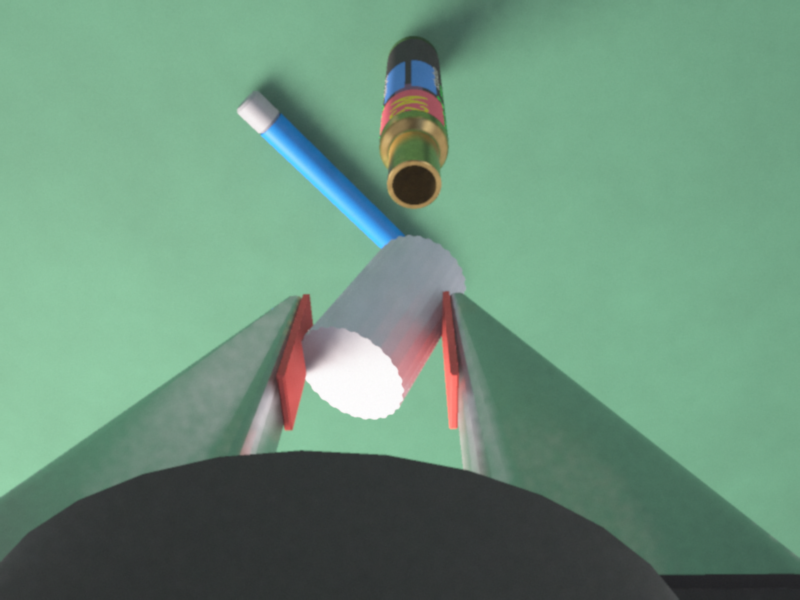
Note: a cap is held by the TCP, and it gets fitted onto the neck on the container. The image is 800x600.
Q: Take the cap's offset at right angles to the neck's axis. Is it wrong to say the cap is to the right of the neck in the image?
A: No
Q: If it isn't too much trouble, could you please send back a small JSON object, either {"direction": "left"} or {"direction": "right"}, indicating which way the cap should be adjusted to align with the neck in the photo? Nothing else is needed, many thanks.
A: {"direction": "left"}
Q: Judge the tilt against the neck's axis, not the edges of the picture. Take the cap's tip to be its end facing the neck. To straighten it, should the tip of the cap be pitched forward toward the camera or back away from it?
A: The tip should be pitched forward toward the camera.
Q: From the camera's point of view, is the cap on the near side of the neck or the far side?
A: The far side.
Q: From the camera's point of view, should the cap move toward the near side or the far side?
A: Toward the near side.
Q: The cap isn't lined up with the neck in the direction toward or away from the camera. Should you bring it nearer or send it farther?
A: Nearer
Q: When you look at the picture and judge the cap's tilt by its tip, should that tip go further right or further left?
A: The tip should go further left.
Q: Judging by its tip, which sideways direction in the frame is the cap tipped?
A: Right
